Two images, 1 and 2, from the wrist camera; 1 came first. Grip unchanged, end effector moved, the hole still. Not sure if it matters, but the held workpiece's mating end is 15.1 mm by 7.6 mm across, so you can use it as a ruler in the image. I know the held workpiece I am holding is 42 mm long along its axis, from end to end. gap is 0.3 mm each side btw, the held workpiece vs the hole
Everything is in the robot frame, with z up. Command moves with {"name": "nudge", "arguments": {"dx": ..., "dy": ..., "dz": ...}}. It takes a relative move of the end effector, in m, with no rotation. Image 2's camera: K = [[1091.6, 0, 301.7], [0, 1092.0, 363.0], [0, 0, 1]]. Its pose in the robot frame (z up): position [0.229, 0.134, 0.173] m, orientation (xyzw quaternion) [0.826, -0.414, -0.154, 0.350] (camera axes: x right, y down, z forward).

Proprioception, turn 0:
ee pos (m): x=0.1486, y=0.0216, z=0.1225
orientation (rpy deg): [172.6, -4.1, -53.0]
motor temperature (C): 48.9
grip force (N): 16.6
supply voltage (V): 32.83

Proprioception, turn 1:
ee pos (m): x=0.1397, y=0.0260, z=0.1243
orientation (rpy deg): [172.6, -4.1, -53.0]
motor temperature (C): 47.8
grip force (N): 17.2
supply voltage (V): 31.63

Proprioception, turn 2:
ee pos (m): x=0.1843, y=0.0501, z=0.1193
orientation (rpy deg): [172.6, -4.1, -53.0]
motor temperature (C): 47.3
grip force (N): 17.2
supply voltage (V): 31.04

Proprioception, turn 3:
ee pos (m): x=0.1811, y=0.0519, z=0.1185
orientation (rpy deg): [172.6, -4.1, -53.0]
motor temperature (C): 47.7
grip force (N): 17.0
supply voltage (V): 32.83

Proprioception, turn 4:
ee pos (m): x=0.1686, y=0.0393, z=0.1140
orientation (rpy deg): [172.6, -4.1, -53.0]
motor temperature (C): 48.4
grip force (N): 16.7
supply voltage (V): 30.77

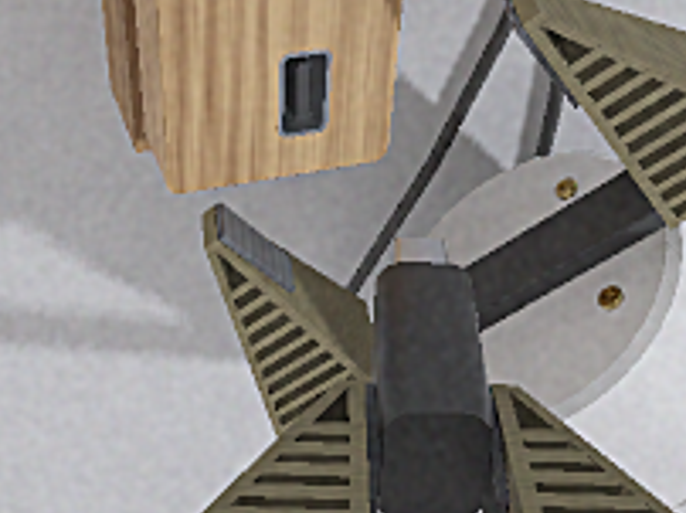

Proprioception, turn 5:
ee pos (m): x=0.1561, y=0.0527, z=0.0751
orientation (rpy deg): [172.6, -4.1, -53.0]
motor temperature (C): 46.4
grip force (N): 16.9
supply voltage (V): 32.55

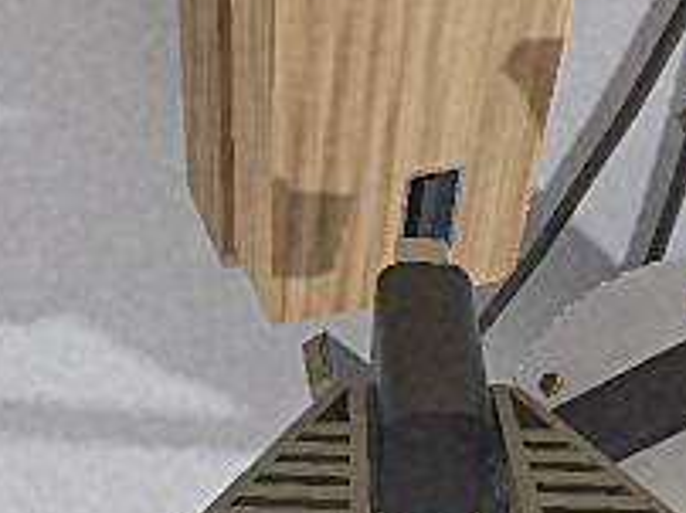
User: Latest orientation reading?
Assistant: [172.6, -4.1, -53.0]
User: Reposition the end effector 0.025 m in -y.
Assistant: {"name": "nudge", "arguments": {"dx": 0.0000, "dy": -0.0250, "dz": 0.0000}}
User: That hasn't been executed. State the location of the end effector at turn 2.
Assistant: x=0.1843, y=0.0501, z=0.1193
